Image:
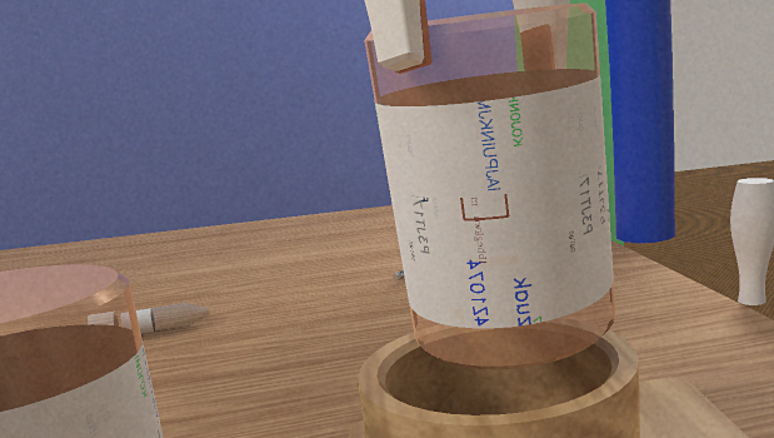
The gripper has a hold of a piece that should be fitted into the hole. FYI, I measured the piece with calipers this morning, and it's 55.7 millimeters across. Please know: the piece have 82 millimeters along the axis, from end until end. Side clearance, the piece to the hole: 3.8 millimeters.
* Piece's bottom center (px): [515, 325]
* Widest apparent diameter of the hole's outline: 226 px
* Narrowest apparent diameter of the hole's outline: 87 px
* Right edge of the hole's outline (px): [610, 353]
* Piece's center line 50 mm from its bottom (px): [494, 147]
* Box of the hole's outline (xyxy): [385, 322, 611, 411]
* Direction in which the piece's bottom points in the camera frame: [0.12, 0.93, 0.36]
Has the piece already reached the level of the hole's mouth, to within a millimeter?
No
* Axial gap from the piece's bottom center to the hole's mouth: 9.6 mm
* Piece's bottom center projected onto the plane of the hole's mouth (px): [517, 357]
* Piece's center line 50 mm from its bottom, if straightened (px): [503, 144]
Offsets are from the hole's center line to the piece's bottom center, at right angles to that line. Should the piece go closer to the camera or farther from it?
Closer
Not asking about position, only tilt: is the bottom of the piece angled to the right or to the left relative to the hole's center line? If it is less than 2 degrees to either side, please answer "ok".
Right
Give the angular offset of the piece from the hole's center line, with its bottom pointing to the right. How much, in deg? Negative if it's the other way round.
2.8
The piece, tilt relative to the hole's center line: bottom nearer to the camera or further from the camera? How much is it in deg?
Further, 4.5 degrees
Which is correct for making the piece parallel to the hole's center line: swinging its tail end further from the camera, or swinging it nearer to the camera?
Further
